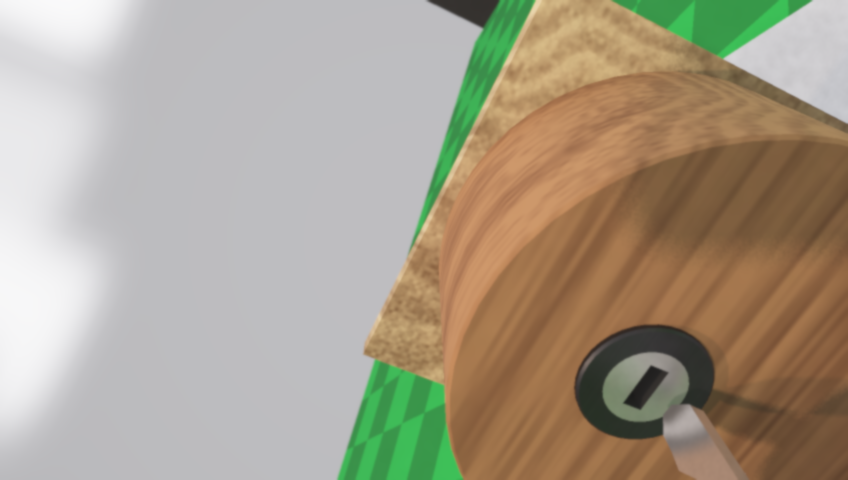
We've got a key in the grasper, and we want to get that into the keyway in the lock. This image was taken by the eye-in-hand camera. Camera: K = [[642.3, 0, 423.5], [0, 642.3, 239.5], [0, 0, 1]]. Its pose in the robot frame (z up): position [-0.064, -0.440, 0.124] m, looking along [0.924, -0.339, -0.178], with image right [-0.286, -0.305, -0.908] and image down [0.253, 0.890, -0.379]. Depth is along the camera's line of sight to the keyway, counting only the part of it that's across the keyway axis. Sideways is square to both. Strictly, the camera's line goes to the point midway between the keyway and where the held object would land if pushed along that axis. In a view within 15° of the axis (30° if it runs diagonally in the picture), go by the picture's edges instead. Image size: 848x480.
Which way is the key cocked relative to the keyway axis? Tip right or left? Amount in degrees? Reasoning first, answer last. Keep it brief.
Tip at (673, 412)
10 mm back along its center line: (701, 458)
If it were straight, that would be at (699, 460)
The difference has a component of 2.5 px right
At about 7.46 px/mm, that's 2.5 / 7.46 = 0.3 mm
Its rear end leans asin(0.3 / 10) = 2° that way, so its tip points left
Answer: 2° left
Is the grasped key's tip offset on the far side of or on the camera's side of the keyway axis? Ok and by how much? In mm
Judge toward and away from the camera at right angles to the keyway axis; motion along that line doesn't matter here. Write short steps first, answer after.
Tip at (673, 412), keyway at (645, 387)
Gap along the axis ≈ 3.0 mm
Pushed straight in, it lands at (667, 400)
Its miss has a component of 20.0 px away from the camera
Scale that way ≈ 5.06 px/mm
Offset = 20.0 / 5.06 = 4.0 mm
Answer: 4.0 mm to the far side
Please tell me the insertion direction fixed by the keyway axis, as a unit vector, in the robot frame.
[0.73, -0.68, 0.00]
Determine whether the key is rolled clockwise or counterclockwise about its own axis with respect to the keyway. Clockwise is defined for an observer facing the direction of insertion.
Clockwise
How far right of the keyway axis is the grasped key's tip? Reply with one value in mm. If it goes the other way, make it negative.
2.1
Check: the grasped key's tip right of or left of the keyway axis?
Right
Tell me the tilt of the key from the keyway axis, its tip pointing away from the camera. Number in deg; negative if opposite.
1
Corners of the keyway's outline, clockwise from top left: (650, 364), (669, 372), (640, 410), (622, 403)
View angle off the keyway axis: 42°
